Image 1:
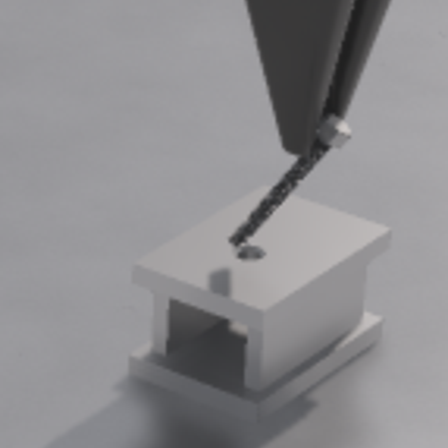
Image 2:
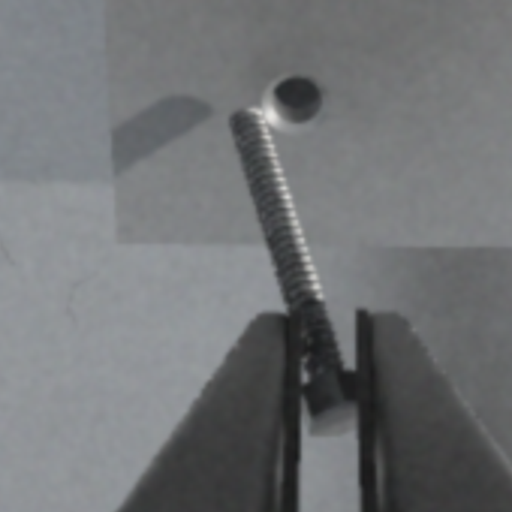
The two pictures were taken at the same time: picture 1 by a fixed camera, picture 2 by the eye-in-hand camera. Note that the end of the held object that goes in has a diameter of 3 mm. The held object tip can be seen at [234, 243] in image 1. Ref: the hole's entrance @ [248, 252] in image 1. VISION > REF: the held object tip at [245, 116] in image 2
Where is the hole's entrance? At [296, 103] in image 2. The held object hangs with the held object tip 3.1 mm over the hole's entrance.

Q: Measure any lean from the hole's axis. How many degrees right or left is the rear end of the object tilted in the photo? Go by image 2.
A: 19° right.
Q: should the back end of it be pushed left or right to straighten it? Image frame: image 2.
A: left
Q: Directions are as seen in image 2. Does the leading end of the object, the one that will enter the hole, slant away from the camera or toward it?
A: toward
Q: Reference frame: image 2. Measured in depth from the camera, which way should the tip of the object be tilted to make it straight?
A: Away from the camera
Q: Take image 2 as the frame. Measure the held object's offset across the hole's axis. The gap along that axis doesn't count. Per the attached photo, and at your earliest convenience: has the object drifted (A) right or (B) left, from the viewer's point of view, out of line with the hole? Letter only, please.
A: B
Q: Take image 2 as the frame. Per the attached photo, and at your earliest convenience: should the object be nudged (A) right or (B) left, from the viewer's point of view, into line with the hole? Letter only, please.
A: A
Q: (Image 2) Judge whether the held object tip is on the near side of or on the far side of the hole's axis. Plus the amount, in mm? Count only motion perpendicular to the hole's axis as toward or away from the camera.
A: 0.0 mm
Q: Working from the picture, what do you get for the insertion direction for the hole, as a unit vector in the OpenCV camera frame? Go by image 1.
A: [-0.01, 0.87, 0.50]
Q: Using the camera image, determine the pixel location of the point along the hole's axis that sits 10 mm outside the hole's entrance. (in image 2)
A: [294, 159]
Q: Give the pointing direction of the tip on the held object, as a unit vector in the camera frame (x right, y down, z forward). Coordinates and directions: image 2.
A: [-0.28, -0.80, 0.53]
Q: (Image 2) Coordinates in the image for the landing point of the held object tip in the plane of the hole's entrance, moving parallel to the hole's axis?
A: [247, 99]
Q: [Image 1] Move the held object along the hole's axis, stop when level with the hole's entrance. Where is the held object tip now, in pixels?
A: [233, 260]
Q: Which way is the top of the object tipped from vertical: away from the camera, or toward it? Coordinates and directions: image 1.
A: toward
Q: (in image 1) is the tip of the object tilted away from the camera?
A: yes
